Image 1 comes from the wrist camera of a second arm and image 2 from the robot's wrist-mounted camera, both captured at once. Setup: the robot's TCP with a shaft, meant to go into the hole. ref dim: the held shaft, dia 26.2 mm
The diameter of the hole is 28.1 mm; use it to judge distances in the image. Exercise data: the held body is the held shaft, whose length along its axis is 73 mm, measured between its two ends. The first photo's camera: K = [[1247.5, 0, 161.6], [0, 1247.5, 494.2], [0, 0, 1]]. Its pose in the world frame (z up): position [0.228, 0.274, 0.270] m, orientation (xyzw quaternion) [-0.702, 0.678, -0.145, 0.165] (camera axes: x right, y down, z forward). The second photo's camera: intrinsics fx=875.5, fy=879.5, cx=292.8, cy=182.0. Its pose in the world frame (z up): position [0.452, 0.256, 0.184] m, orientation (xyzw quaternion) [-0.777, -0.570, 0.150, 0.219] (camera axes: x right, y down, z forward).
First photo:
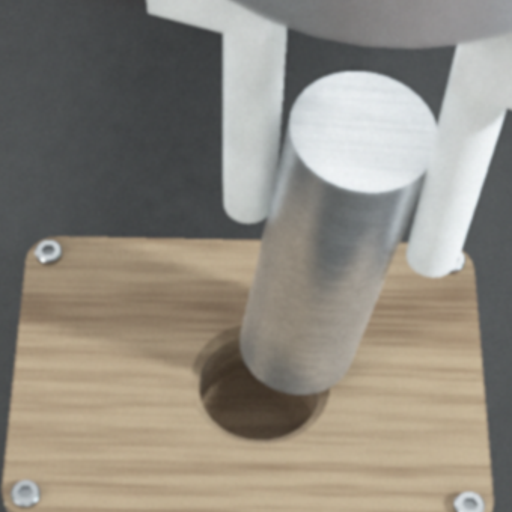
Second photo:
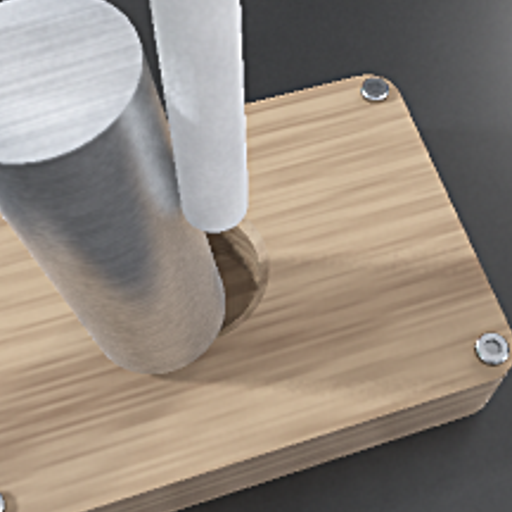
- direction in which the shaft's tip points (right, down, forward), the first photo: [-0.06, 0.40, 0.91]
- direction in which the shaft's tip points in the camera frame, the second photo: [0.07, 0.51, 0.86]
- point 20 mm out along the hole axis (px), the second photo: (181,221)
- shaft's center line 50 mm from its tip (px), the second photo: (87,172)
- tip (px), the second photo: (158,308)
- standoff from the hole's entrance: 3.7 mm

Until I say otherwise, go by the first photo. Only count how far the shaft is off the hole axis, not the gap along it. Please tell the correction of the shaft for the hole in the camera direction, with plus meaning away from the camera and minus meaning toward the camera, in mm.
-9.0 mm

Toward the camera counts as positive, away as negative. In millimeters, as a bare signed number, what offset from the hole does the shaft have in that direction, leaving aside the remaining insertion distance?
-9.0
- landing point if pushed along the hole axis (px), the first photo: (295,352)

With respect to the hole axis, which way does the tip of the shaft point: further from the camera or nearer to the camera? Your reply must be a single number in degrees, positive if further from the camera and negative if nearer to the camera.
+1.1

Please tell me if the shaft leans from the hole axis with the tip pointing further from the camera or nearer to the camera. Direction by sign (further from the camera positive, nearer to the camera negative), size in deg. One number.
+1.1
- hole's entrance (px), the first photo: (259,382)
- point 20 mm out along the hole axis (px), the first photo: (264,334)
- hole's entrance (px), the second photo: (190,268)
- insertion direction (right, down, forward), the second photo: [-0.02, 0.51, 0.86]
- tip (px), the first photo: (296,344)
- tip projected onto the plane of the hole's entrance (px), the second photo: (160,315)
